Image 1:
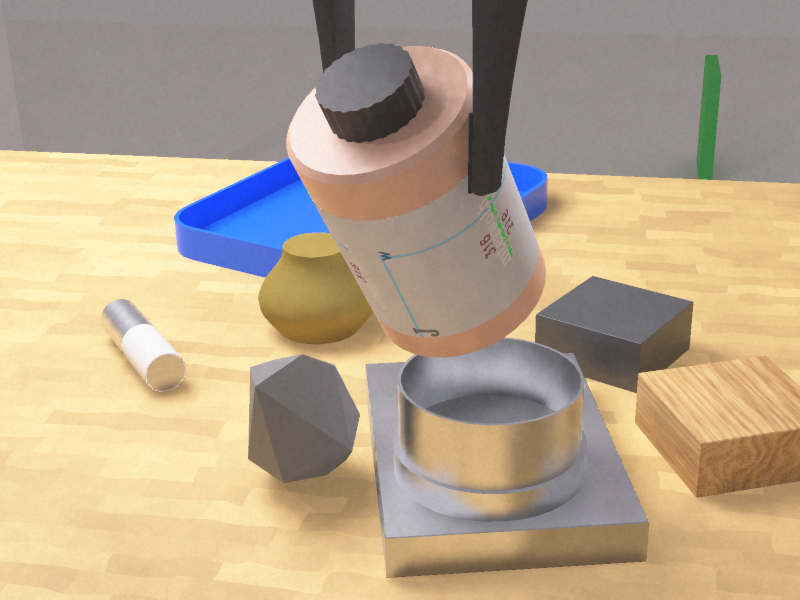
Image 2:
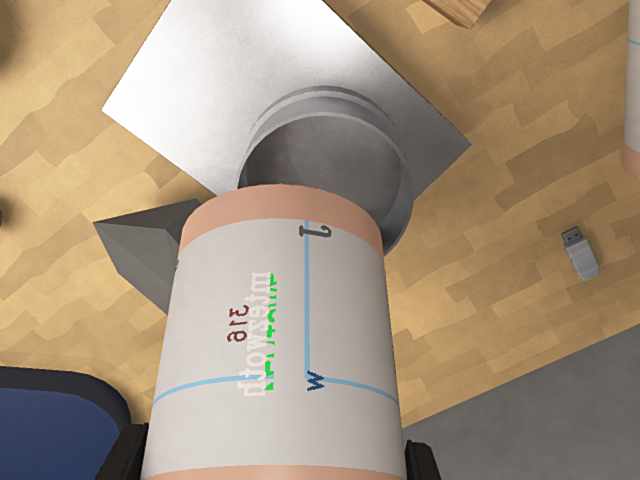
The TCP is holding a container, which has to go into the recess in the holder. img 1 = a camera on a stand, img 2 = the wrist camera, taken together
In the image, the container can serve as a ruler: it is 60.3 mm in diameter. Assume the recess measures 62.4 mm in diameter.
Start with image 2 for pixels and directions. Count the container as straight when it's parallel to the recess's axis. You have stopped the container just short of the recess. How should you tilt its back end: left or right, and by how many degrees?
Left, 4°
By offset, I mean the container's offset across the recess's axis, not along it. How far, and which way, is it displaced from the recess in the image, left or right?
12.3 mm left
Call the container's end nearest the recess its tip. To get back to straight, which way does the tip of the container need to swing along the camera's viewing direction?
Away from the camera
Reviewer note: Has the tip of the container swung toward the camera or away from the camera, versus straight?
The tip has swung 28° toward the camera.
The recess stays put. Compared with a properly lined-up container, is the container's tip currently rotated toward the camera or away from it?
The tip is rotated 28° toward the camera.
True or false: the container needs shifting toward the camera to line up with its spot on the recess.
True
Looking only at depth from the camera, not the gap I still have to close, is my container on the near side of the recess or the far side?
It's on the far side.
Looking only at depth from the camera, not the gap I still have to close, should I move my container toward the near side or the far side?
Toward the near side.
